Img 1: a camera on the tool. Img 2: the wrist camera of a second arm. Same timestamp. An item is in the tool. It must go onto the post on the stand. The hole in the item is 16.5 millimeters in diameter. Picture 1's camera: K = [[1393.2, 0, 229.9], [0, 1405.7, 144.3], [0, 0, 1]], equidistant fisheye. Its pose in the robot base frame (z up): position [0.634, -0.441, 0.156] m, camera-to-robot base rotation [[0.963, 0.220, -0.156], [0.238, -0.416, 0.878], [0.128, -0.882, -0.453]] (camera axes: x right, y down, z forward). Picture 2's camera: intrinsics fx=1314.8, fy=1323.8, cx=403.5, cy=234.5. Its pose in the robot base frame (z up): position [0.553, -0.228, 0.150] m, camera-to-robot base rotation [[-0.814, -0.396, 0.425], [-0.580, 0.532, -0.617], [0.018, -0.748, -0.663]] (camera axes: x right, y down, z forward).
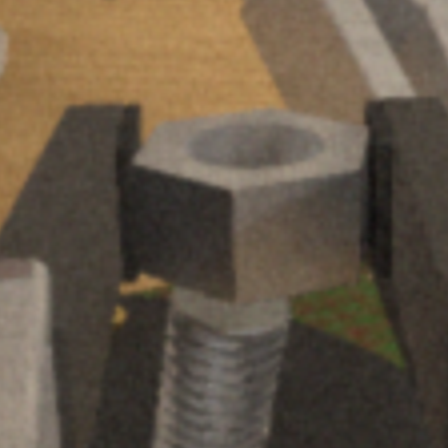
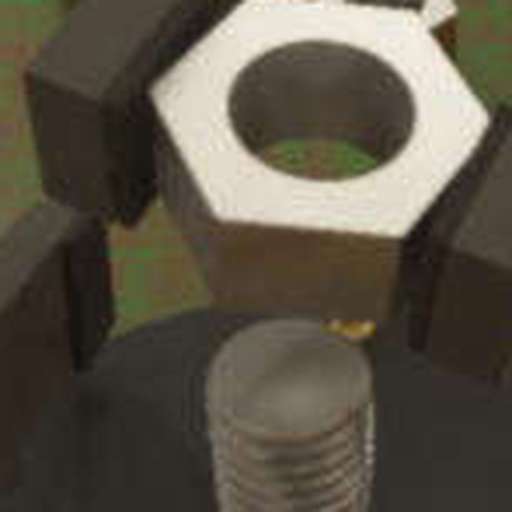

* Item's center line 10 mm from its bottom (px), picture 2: (320, 135)
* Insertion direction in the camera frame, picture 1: [-0.13, 0.88, 0.45]
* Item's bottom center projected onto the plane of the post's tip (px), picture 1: (242, 342)
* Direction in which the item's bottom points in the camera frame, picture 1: [0.03, 0.95, 0.31]
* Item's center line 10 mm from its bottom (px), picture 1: (254, 174)
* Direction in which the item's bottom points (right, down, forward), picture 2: [-0.10, 0.60, 0.80]

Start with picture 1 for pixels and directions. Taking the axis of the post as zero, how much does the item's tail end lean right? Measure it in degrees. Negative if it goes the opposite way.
-10

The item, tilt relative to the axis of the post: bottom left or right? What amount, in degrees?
10 degrees right

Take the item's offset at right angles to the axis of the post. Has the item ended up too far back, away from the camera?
No

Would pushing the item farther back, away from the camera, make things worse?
No
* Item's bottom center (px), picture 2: (314, 205)
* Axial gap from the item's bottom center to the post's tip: 12.8 mm
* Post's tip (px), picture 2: (287, 373)
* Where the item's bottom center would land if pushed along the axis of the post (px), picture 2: (318, 302)
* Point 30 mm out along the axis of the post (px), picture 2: (272, 116)
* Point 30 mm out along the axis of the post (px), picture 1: (264, 86)
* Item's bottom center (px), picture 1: (256, 254)
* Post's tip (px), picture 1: (231, 297)

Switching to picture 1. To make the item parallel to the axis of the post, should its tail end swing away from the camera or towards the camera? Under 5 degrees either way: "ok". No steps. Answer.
Towards

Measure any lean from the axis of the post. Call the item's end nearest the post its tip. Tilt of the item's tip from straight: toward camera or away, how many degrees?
Toward, 8°

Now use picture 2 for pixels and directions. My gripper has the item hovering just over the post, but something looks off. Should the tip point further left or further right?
Further right.

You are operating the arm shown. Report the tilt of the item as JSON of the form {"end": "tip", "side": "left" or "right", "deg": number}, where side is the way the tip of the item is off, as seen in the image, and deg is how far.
{"end": "tip", "side": "left", "deg": 4}

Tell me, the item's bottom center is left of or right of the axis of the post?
Right

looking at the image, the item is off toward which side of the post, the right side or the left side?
the right side
